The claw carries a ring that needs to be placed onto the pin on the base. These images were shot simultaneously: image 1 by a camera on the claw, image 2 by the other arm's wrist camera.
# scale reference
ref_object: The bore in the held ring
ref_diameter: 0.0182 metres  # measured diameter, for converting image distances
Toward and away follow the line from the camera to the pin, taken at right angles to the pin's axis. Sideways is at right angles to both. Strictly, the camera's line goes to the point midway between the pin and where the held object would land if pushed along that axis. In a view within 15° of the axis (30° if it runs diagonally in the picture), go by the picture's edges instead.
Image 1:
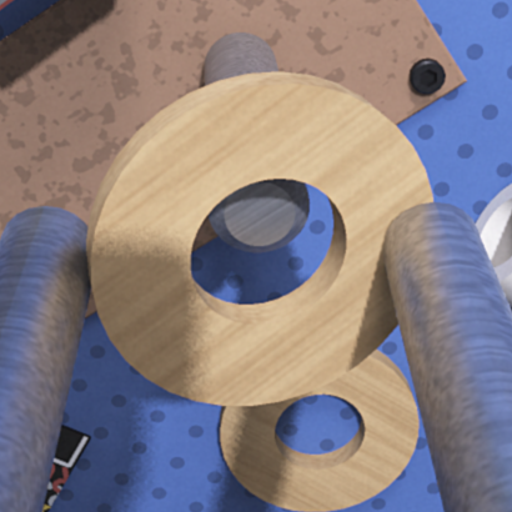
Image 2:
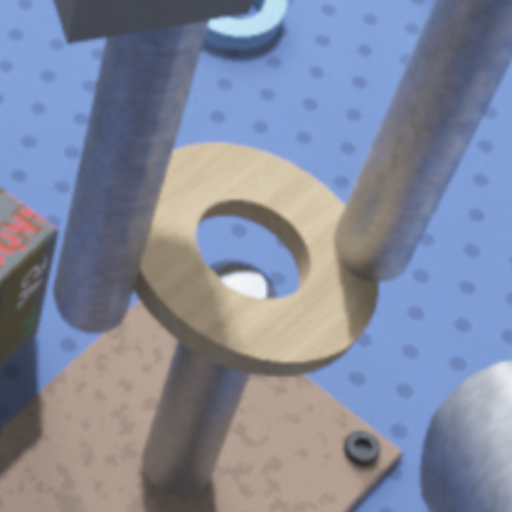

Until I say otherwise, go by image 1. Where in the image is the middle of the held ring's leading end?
(259, 235)
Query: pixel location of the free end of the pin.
(259, 214)
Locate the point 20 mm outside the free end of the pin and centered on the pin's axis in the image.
(271, 302)
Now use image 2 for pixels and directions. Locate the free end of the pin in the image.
(238, 286)
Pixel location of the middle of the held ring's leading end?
(242, 265)
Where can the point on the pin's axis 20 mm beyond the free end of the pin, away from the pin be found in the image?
(263, 212)
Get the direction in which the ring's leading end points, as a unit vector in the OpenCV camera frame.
[-0.22, 0.62, 0.76]
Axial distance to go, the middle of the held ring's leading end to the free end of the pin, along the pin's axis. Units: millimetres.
6 mm
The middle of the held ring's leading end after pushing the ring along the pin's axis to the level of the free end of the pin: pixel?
(234, 285)
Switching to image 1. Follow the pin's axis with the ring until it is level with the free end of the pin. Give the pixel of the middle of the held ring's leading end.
(256, 212)
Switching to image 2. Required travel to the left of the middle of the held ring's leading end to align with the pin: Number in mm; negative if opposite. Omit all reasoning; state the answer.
-1
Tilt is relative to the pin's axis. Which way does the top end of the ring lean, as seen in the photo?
Right
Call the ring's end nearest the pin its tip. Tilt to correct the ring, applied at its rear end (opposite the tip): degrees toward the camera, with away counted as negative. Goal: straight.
7.1°
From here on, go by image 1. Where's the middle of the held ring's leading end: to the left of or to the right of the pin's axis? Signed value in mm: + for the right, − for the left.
0
